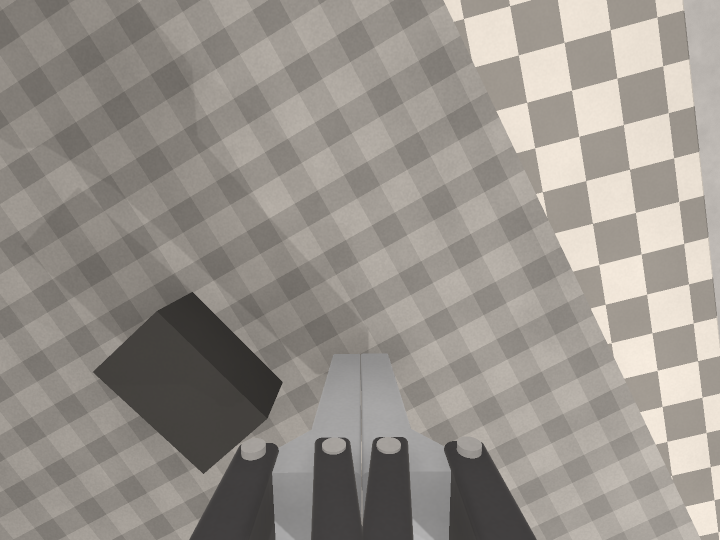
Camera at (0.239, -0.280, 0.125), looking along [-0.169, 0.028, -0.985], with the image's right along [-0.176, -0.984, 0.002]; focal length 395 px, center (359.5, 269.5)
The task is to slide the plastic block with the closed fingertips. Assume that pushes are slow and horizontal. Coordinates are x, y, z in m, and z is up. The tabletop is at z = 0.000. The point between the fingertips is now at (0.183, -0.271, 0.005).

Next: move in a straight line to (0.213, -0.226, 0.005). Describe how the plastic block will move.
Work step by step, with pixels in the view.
The push goes from (360, 377) to (201, 313).
In the view, it goes mostly left.
The center of mass is at (197, 377). Projected to the push's height, it's at (205, 369).
The push's line passes above the center of mass.
Pushing left, above the center of mass, turns it counterclockwise.
Answer: It slides, and turns counterclockwise by about 15° (seen from above).

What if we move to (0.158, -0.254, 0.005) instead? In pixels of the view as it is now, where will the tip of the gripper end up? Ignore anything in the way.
(323, 455)

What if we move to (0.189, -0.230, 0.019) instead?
(218, 402)
